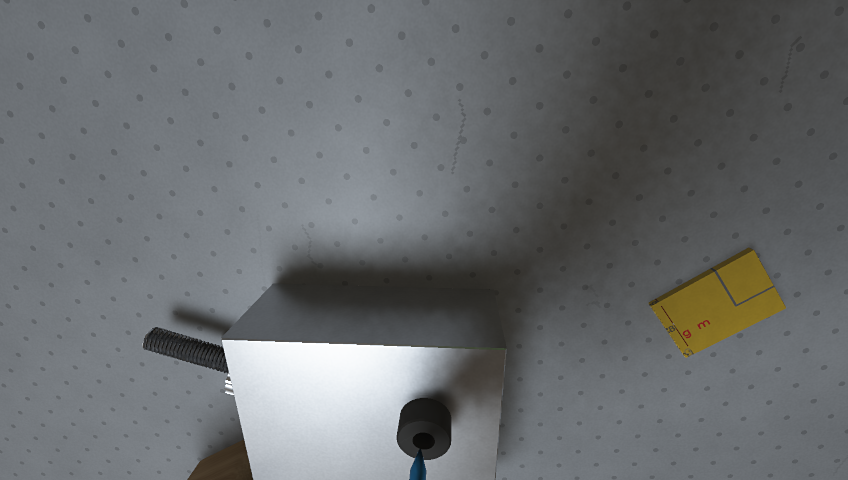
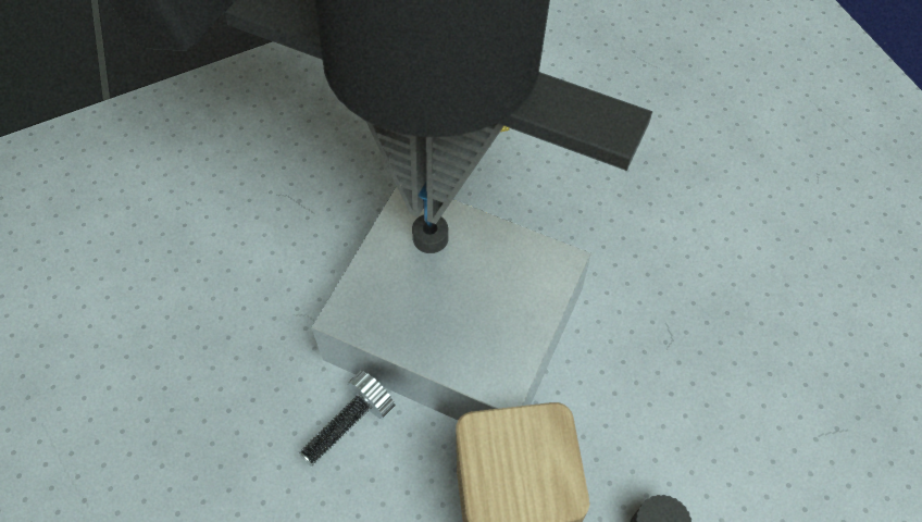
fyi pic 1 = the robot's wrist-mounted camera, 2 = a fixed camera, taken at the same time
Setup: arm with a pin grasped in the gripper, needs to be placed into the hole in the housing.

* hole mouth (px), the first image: [423, 441]
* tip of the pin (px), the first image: [420, 449]
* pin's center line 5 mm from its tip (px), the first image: [418, 468]
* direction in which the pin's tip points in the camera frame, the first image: [0.07, -0.35, 0.93]
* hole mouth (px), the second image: [430, 228]
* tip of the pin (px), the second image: [430, 227]
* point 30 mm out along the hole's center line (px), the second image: [427, 184]
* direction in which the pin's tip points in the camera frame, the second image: [0.01, 0.49, 0.87]
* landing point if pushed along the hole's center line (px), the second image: [430, 230]
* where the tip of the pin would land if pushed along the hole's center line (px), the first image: [420, 442]
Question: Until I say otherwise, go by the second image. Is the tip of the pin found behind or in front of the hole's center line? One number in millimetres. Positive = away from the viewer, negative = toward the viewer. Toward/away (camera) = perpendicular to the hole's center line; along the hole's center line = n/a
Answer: -0.8
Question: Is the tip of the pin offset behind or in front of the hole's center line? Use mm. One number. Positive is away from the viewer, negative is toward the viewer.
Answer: -0.8
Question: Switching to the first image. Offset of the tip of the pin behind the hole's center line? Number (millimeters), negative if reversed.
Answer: 0.5
